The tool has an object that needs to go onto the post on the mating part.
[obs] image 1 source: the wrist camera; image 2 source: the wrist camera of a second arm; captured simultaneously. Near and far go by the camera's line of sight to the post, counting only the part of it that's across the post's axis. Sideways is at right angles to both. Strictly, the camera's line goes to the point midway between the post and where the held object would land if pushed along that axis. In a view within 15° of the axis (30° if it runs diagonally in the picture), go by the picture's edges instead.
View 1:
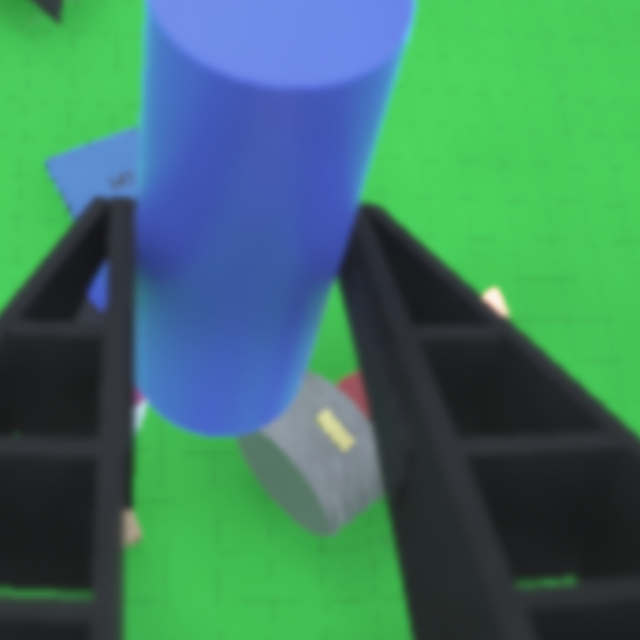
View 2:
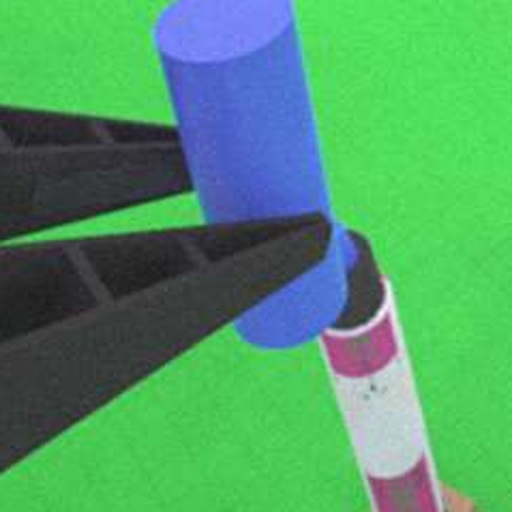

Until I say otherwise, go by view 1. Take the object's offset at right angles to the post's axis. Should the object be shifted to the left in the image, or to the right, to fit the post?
It should be shifted to the left.

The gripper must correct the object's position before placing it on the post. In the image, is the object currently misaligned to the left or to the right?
To the right

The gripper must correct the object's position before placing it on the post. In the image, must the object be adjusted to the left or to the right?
To the left

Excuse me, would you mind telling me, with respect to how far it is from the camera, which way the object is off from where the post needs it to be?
Too near the camera

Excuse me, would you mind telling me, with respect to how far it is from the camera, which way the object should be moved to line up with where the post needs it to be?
Farther from the camera

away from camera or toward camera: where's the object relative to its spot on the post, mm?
toward camera, 10.1 mm

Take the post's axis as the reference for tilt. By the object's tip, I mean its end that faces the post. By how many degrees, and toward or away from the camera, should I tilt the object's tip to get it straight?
4 degrees, away from the camera.

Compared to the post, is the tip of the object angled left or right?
Right.

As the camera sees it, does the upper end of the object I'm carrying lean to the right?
No
